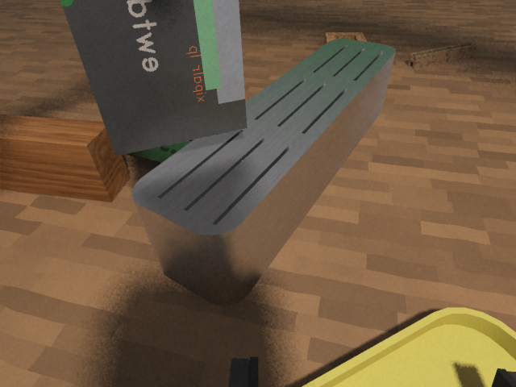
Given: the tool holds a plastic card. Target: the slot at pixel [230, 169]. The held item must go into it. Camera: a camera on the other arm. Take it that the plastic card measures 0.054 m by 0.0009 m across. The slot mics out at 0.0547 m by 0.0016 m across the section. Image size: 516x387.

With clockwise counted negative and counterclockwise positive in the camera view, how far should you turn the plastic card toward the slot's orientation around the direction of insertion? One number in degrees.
+36°
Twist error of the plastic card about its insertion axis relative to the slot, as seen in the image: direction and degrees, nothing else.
clockwise 36°
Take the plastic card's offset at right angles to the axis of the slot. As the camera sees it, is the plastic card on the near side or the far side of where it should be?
the far side
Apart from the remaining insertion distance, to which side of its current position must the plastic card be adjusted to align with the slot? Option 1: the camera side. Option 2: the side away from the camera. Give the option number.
1
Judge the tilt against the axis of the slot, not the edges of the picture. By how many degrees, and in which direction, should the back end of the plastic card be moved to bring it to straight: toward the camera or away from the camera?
3°, toward the camera
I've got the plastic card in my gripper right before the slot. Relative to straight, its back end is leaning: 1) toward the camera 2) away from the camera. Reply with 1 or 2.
2
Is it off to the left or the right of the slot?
left
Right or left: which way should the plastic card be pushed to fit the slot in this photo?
It should be pushed to the right.
